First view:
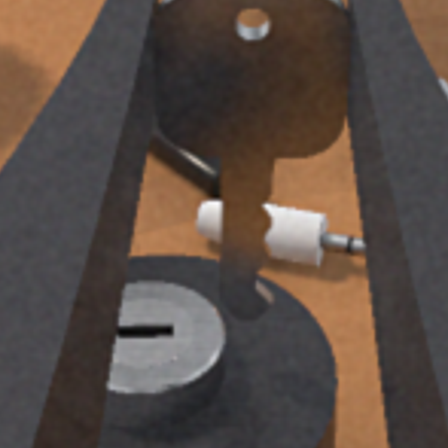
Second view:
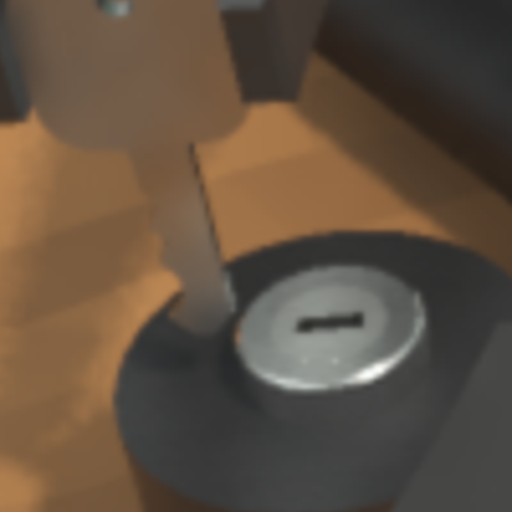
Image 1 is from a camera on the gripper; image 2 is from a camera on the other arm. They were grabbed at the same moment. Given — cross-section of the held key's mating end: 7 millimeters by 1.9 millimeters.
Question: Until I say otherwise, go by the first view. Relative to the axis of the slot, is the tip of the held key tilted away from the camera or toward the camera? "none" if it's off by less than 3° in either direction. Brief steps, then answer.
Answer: If it were straight, the held key would be seen about 49° from end-on
It's seen about 48° from end-on
Its top leans 49 - 48 = 1° toward the camera, so its tip points away from the camera
Final answer: none
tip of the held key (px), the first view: [246, 316]
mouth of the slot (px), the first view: [145, 331]
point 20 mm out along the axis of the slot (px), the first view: [139, 205]
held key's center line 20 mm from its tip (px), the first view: [248, 192]
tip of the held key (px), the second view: [207, 330]
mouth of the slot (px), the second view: [329, 323]
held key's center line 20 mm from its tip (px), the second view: [168, 186]
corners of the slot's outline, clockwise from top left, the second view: [296, 319], [363, 312], [362, 326], [295, 333]
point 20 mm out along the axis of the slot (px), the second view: [300, 183]
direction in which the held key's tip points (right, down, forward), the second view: [0.07, 0.78, 0.62]
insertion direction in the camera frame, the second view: [0.05, 0.77, 0.64]
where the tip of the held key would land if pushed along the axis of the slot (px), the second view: [209, 339]
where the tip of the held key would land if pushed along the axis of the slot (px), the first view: [246, 325]
